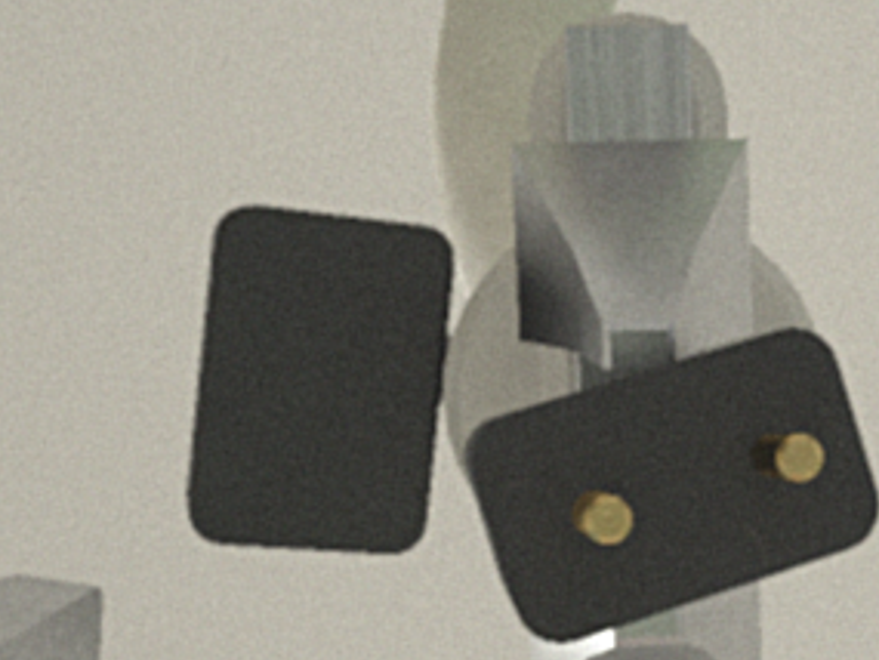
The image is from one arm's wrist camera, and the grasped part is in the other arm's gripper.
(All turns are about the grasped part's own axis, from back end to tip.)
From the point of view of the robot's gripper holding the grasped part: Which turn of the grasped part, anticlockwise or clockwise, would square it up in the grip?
Anticlockwise

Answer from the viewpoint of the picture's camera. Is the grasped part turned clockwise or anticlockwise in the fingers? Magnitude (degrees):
14.6° anticlockwise

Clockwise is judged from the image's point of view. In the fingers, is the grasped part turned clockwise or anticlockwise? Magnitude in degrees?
14.6° anticlockwise
